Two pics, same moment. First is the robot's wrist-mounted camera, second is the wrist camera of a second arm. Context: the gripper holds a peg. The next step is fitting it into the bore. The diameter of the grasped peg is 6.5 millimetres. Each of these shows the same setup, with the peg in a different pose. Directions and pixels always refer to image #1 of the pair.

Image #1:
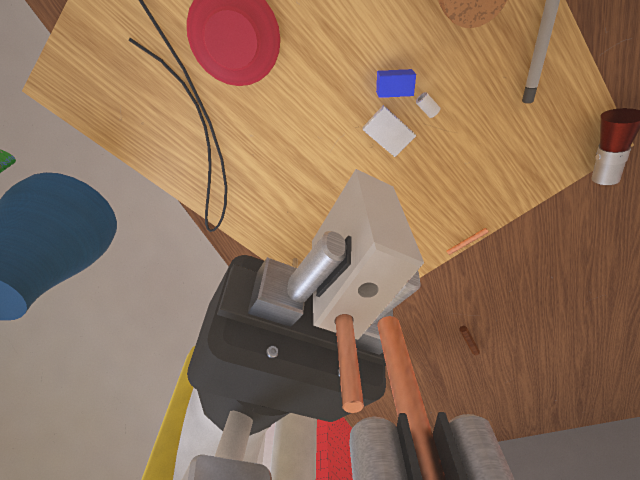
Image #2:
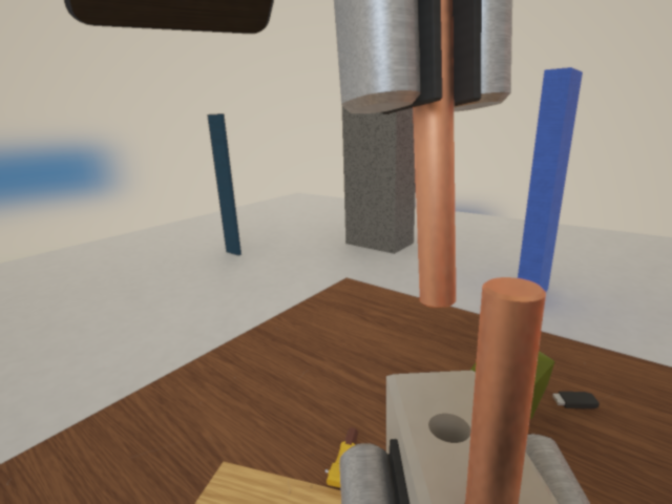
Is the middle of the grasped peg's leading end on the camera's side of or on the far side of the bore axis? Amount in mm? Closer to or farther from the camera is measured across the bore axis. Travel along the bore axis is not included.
Camera's side, 6.1 mm
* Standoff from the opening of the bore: 21.4 mm

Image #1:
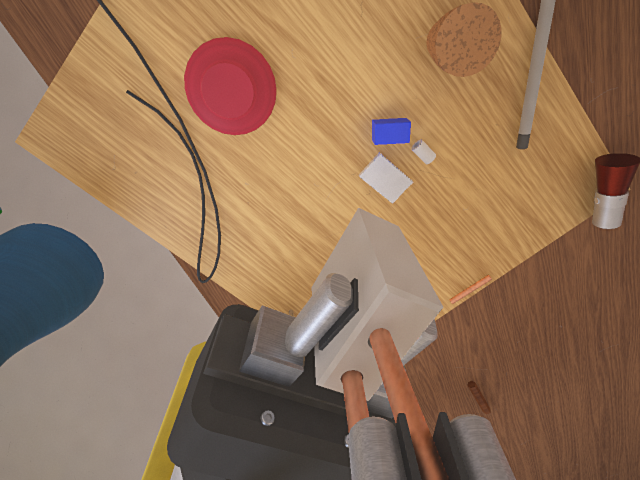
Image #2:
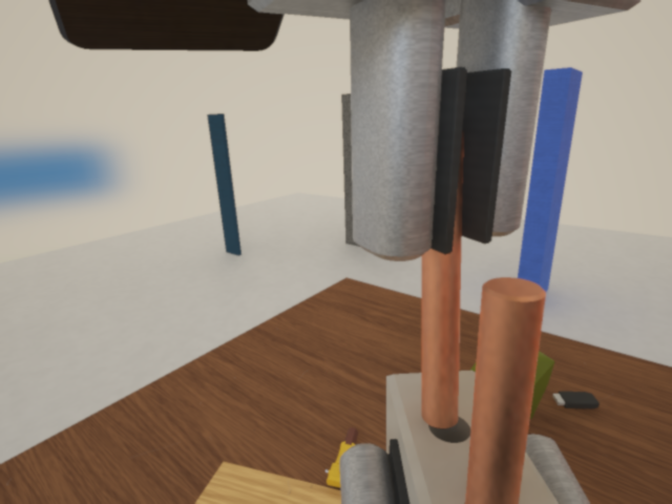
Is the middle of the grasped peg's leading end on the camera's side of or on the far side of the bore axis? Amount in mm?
Camera's side, 2.2 mm
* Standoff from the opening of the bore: 0.4 mm
